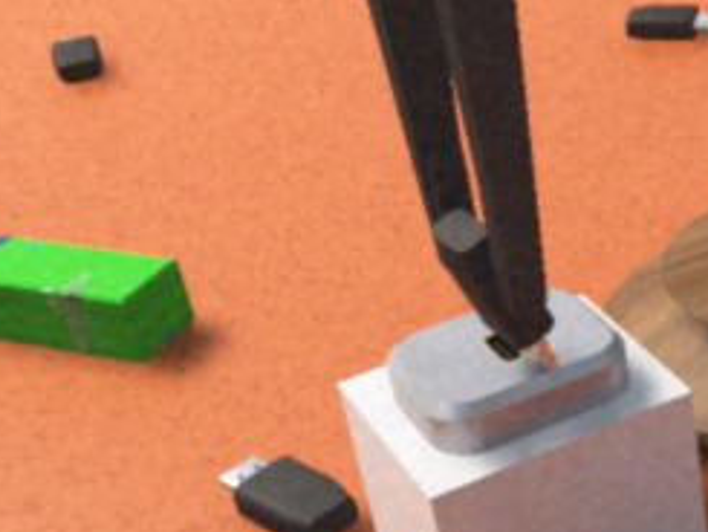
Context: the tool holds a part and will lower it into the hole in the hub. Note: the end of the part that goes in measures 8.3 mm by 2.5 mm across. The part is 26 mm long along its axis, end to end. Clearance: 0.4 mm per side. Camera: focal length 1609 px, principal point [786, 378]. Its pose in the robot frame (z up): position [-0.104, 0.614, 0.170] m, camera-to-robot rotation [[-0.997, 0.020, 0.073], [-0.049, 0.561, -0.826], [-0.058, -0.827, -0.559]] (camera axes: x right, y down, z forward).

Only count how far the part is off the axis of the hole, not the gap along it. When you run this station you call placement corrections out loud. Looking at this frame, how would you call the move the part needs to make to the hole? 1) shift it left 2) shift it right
1

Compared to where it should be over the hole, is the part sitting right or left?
right

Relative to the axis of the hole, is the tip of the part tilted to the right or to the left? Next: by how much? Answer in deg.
18.5 degrees right

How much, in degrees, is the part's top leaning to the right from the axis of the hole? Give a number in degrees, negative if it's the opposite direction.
-18.5

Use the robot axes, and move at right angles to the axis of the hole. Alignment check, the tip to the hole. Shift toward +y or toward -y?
-y

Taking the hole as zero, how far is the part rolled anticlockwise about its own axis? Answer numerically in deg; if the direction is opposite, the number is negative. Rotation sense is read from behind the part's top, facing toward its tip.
5.6

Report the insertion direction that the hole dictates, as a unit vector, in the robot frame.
[0.00, 0.00, -1.00]

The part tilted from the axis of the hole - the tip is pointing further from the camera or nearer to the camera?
Further

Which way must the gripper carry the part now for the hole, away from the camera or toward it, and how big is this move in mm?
Away from the camera, 5.4 mm.

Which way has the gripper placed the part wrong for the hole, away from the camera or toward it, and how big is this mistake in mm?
Toward the camera, 5.4 mm.

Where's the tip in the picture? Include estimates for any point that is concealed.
[541, 356]

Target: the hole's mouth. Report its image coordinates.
[503, 347]

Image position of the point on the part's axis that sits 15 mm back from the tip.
[495, 285]

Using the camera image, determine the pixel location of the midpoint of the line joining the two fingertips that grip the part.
[494, 288]

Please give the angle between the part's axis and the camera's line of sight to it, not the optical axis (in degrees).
53.2

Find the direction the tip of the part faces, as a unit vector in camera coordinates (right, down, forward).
[0.34, 0.66, 0.67]

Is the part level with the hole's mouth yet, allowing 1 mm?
Yes

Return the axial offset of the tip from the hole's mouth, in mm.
0.6

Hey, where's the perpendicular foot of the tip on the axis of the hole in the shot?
[502, 344]

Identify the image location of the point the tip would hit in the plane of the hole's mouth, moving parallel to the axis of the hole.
[542, 360]
